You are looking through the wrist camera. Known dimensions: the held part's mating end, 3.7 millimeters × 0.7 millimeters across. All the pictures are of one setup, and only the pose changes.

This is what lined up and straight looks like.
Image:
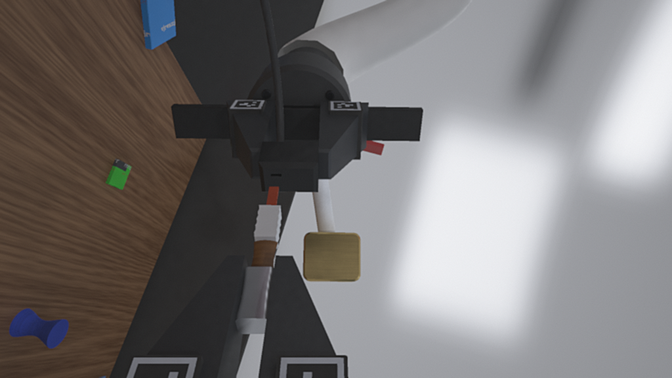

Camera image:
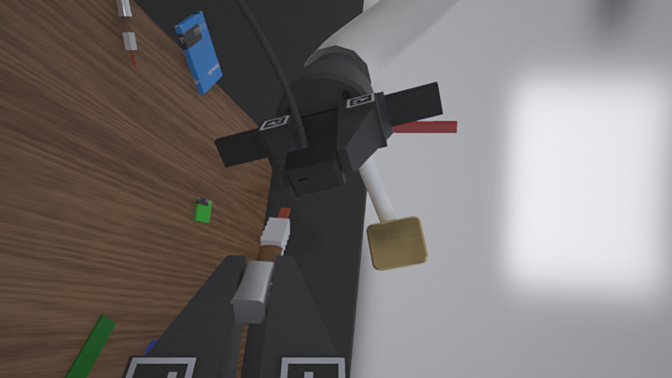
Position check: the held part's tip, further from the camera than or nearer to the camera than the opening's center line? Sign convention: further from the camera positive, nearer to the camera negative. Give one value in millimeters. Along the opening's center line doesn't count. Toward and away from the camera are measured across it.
-2.1
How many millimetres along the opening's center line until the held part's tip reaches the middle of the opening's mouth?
21.5 mm

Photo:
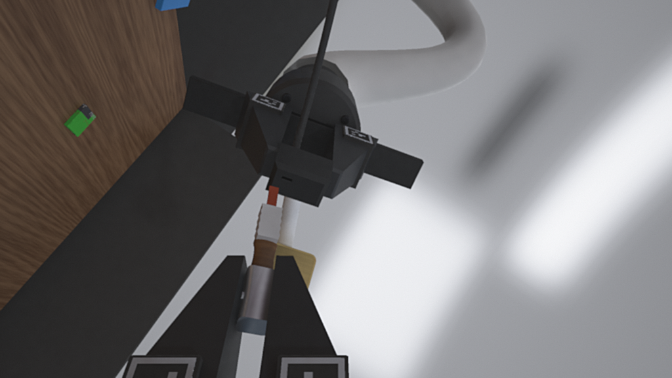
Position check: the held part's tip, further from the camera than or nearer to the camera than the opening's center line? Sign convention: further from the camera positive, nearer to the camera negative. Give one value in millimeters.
-0.1
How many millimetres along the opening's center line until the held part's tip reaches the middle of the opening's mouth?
7.6 mm

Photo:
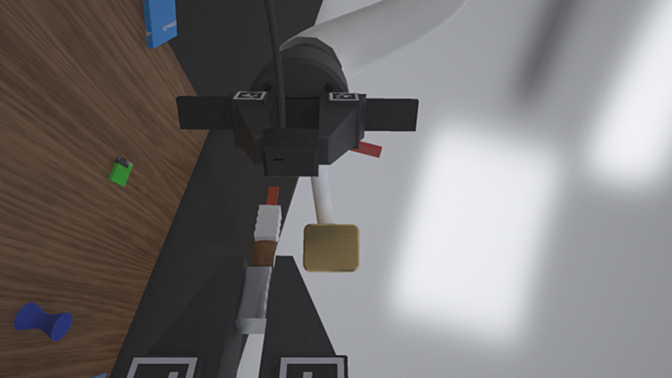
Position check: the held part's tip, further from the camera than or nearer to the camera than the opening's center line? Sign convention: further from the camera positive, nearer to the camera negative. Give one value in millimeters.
-0.1
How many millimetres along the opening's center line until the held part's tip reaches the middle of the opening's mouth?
18.1 mm

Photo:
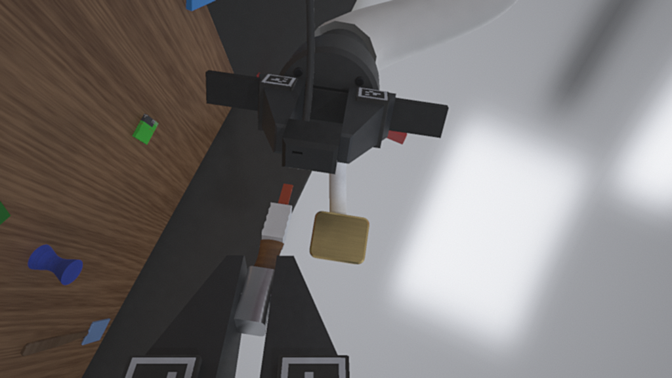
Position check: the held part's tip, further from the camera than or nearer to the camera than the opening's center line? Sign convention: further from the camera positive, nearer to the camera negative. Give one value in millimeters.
0.2
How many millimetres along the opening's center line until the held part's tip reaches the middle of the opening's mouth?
19.9 mm

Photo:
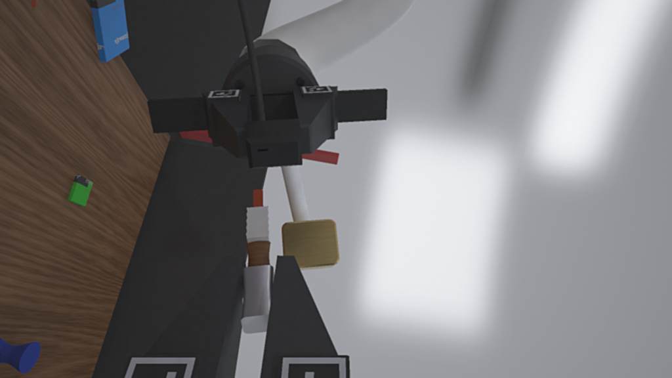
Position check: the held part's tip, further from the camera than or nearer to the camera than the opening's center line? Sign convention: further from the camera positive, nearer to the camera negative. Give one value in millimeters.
2.8
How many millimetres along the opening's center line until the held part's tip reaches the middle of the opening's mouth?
23.9 mm

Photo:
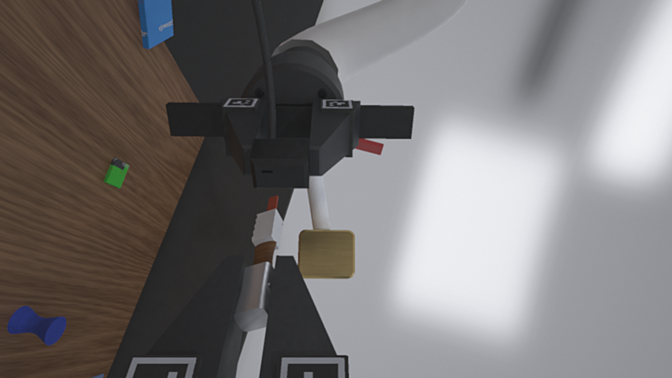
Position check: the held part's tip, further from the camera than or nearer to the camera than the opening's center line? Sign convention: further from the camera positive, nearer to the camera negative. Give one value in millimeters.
3.2
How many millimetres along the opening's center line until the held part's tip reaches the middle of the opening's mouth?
11.1 mm

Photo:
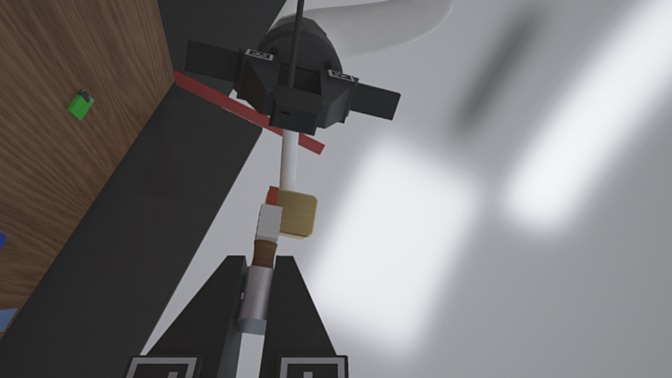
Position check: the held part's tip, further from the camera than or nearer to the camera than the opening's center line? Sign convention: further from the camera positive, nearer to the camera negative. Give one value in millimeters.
-0.1
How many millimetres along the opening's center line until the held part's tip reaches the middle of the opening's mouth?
55.1 mm
